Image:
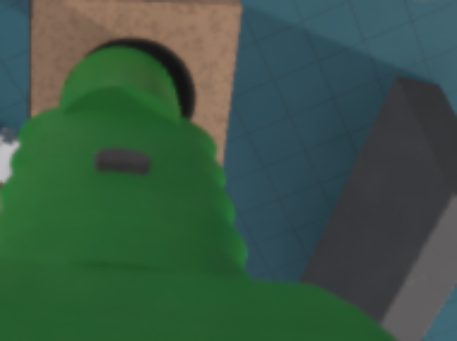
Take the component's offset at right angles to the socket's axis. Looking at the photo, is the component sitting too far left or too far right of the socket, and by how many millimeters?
Too far left, 1.8 mm
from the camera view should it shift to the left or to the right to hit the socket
to the right
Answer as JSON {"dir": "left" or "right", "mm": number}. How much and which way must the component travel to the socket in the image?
{"dir": "right", "mm": 1.8}
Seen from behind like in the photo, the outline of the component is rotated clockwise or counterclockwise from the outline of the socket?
clockwise
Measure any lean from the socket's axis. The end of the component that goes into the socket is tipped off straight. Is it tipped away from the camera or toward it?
away
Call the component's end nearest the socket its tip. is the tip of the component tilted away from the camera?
yes
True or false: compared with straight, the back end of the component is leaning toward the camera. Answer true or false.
true
